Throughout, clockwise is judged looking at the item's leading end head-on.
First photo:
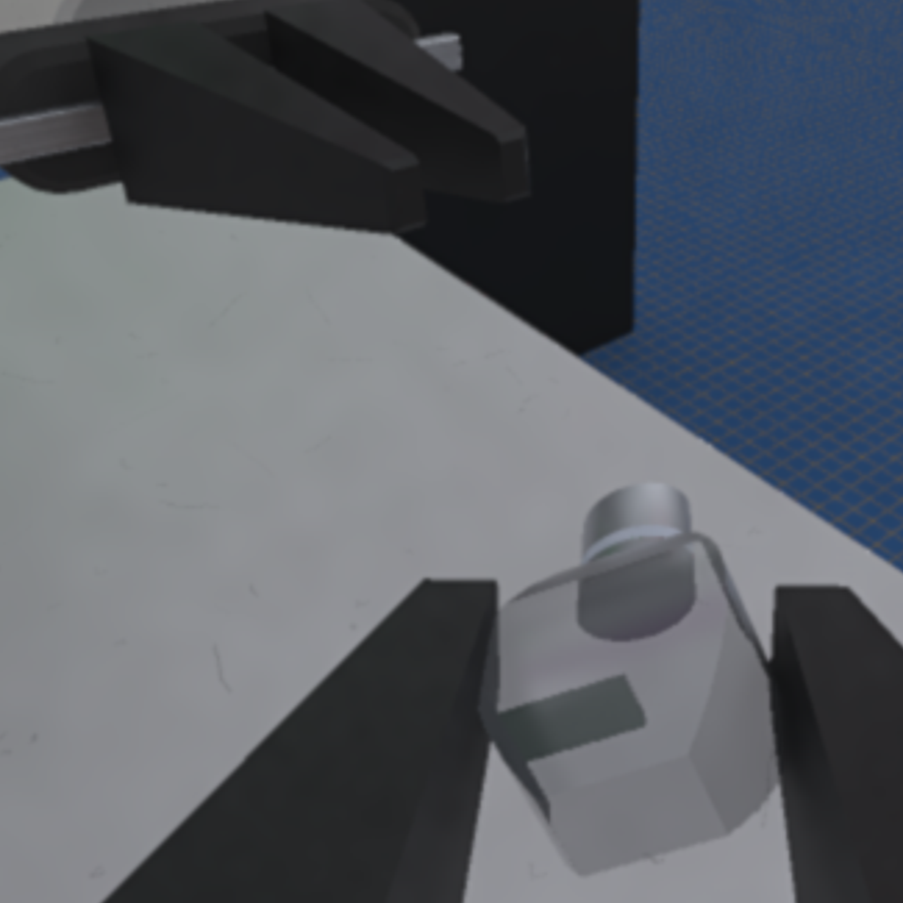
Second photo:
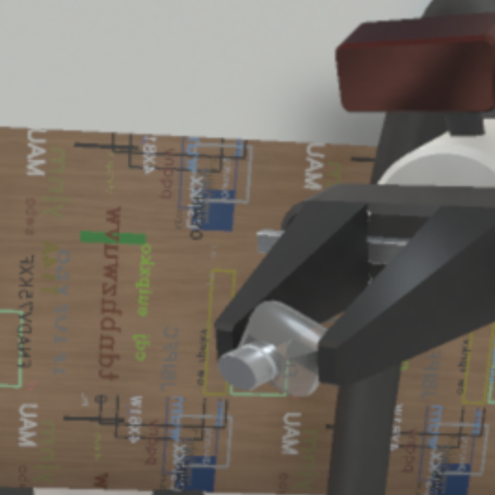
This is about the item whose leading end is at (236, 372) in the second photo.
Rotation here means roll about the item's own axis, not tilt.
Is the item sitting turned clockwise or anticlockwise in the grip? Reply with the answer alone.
clockwise
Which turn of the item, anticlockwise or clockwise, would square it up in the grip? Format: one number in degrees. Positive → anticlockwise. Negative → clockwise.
23
